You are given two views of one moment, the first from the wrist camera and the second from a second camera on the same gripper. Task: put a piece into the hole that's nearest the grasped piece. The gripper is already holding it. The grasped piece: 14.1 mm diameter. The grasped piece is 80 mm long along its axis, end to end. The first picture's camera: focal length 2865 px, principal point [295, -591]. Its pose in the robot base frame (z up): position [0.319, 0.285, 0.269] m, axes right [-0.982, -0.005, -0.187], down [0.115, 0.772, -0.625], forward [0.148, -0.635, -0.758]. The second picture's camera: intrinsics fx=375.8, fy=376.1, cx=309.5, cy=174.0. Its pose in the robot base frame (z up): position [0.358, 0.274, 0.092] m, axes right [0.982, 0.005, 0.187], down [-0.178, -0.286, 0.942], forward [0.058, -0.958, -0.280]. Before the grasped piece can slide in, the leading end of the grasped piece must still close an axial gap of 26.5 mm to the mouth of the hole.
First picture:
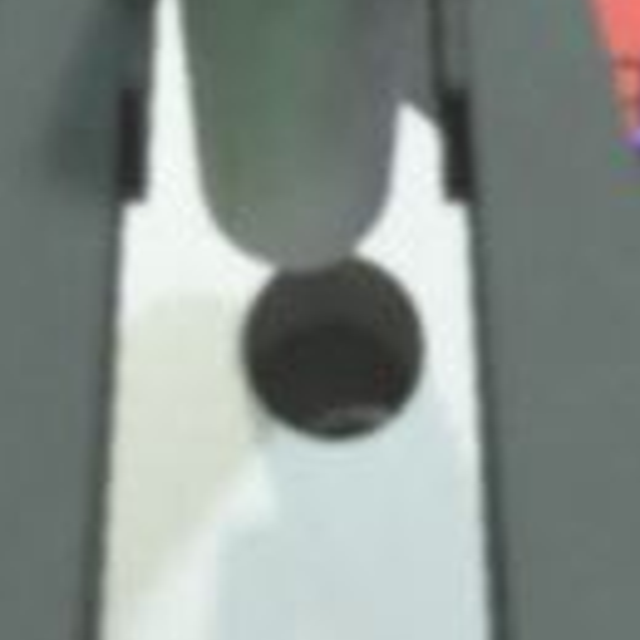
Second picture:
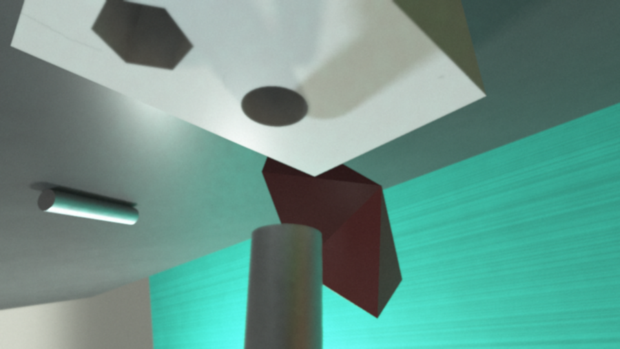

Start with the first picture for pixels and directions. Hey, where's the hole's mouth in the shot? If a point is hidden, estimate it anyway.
[333, 345]
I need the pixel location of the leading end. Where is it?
[295, 169]
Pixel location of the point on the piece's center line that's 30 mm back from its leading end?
[295, 45]
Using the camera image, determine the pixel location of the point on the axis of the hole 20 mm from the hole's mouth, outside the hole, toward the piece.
[337, 289]
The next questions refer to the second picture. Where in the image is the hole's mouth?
[274, 107]
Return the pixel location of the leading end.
[286, 235]
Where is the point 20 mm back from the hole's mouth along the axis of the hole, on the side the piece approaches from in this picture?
[270, 192]
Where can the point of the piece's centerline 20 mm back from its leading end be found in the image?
[283, 344]
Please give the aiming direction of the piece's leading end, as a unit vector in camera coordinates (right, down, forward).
[0.00, -0.89, 0.45]
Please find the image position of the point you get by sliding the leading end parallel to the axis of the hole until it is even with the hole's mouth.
[289, 126]
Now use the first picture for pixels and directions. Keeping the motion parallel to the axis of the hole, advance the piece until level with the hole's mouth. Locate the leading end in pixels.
[295, 254]
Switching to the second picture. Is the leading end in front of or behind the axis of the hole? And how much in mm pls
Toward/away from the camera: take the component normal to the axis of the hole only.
behind, 6.6 mm
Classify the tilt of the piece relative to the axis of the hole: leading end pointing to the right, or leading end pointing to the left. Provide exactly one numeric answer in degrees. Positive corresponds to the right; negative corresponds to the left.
0
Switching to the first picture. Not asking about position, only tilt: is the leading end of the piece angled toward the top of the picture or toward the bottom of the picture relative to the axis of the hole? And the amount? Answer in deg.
0°
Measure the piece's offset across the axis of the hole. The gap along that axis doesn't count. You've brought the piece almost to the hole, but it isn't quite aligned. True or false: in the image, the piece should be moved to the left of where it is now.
False
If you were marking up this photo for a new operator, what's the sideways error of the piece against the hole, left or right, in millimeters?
Left, 3.0 mm
